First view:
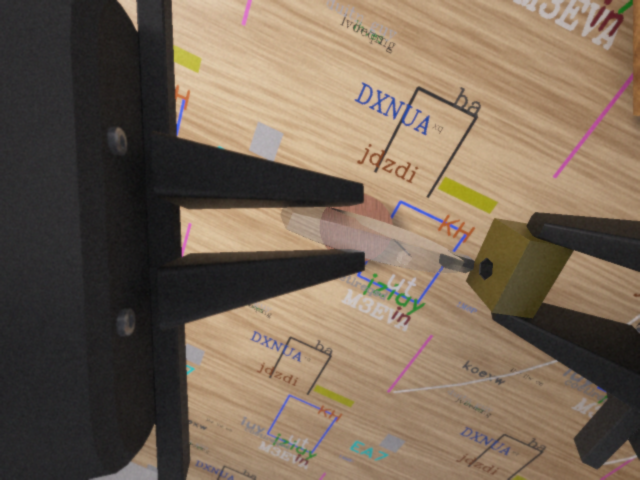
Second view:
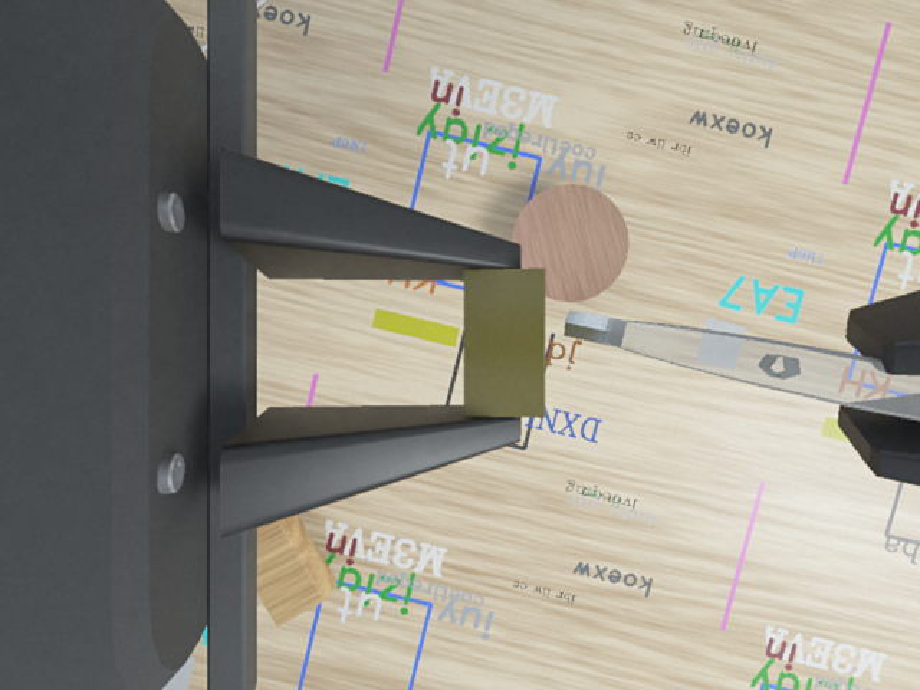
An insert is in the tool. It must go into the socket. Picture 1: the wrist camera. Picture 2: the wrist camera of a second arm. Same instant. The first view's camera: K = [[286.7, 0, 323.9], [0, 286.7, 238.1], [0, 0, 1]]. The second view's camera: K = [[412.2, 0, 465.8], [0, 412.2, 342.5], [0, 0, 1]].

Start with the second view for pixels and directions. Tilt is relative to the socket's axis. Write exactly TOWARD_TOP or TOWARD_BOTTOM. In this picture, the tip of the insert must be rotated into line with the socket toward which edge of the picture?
TOWARD_BOTTOM
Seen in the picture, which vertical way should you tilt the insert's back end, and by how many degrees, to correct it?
Up, 12°
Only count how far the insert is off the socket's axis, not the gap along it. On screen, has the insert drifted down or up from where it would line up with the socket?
Up
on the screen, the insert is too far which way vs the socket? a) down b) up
b
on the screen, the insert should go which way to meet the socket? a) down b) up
a
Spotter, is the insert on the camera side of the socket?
No
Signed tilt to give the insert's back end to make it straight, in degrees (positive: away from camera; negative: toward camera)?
+16°
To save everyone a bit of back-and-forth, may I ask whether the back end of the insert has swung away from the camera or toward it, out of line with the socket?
Toward
